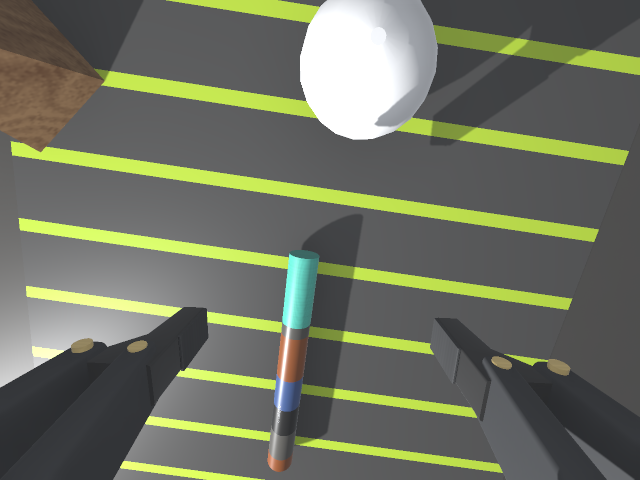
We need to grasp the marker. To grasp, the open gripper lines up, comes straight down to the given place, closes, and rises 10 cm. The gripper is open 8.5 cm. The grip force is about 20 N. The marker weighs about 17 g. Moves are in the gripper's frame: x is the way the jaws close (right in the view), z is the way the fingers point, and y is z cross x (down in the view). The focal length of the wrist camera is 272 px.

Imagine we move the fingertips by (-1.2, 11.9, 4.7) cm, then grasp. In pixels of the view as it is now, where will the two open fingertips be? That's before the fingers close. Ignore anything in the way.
(230, 450) and (362, 457)

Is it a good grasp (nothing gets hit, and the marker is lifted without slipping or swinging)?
Yes.

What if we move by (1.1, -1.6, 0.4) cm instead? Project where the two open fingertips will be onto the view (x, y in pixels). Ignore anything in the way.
(237, 280) and (461, 290)

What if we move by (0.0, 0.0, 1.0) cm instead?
(217, 310) and (422, 319)
